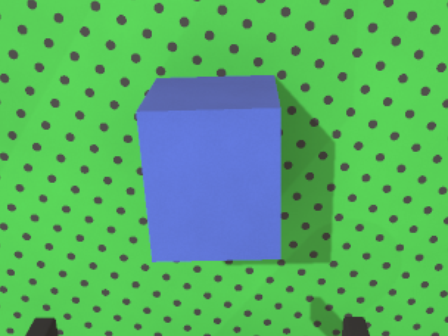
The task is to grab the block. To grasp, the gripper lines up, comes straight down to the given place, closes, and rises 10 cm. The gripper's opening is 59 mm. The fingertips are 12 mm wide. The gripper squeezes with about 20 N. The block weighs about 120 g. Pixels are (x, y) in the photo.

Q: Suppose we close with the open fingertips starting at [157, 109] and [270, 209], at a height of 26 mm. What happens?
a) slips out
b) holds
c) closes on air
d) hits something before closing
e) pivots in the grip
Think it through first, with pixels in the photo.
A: Way in: a finger hits the block at [270, 249].
Answer: d
